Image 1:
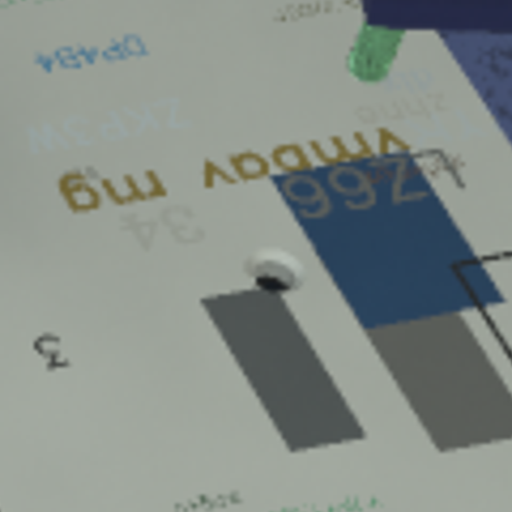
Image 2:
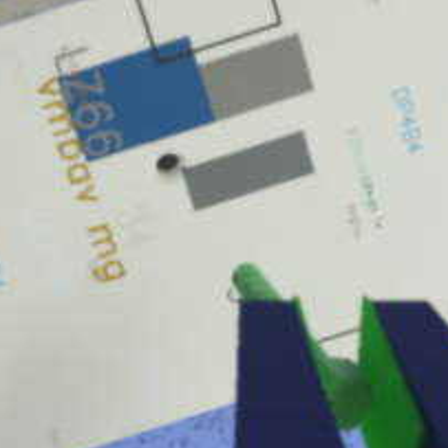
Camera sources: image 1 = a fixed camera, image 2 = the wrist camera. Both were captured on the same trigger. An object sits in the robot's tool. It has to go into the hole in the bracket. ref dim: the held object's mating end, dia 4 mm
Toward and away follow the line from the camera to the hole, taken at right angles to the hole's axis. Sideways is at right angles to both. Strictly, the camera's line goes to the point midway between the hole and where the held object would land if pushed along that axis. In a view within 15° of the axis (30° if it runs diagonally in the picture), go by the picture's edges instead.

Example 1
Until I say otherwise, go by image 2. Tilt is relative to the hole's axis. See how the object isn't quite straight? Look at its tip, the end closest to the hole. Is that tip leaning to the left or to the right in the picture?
Left
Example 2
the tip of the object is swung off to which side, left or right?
left
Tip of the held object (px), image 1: [367, 66]
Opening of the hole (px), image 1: [275, 271]
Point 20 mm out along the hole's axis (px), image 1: [314, 131]
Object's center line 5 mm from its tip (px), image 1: [379, 38]
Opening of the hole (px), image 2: [168, 167]
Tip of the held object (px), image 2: [245, 275]
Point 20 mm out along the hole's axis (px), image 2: [187, 230]
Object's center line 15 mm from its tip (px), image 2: [299, 346]
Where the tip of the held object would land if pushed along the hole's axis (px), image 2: [200, 157]
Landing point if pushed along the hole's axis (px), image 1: [298, 309]
